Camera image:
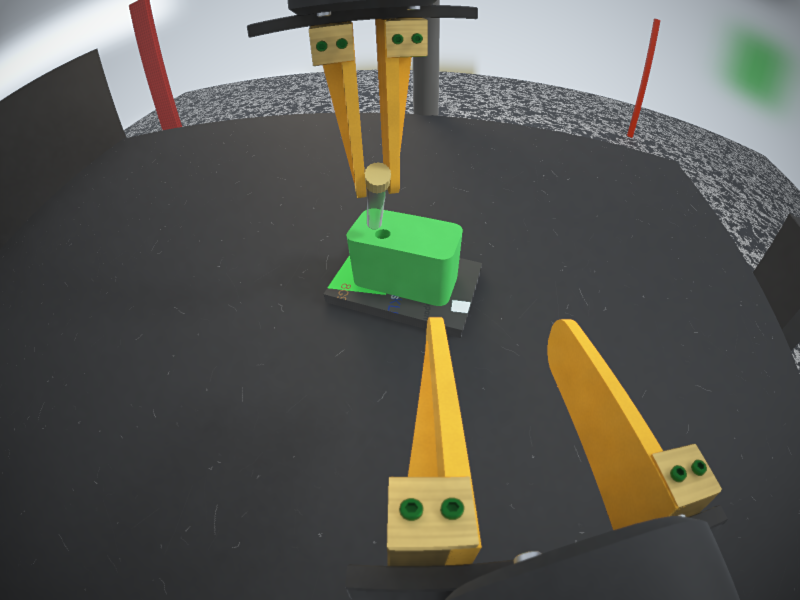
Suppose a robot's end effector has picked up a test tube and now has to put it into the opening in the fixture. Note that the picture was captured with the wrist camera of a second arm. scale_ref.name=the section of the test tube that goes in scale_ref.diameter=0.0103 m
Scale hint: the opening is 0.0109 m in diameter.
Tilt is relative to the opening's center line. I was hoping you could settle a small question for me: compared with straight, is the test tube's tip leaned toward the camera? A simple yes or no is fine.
No
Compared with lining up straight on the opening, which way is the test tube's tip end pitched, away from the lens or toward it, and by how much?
Away from the lens, 34.8°
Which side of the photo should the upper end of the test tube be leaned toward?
The left.
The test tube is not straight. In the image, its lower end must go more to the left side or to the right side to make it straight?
right
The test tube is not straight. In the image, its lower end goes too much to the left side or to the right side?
left
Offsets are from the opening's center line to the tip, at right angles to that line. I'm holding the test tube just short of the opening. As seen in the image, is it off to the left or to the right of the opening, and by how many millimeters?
To the left, 5.1 mm
